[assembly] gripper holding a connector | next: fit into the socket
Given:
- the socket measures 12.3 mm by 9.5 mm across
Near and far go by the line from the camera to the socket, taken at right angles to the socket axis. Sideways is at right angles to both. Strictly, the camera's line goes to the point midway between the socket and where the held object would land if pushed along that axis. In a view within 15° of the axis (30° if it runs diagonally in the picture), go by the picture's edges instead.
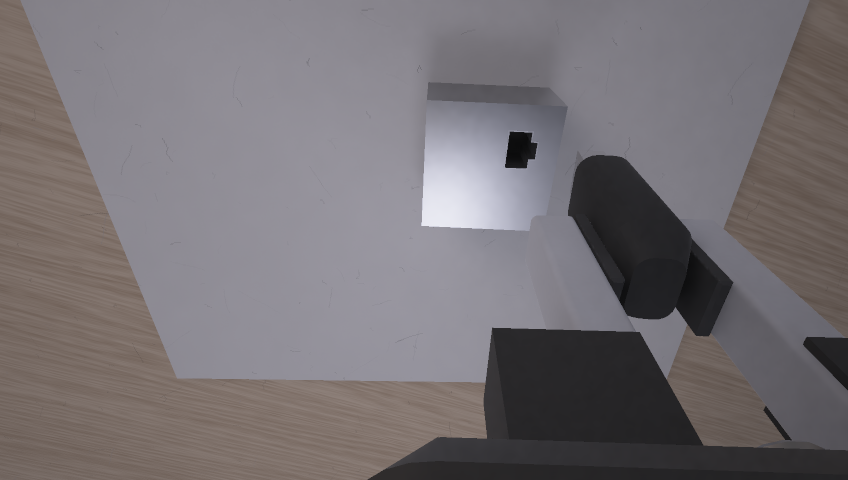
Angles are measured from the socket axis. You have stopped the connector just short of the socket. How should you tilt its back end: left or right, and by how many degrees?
Right, 3°

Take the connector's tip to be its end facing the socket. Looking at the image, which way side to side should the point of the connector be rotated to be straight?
Left

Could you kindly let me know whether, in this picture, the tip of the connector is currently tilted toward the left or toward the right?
The tip is tilted toward the right.

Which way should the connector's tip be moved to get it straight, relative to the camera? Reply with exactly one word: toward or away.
toward

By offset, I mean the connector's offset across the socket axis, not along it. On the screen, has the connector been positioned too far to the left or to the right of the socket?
It has been positioned too far to the right.

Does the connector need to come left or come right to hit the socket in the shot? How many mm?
Left, 13 mm
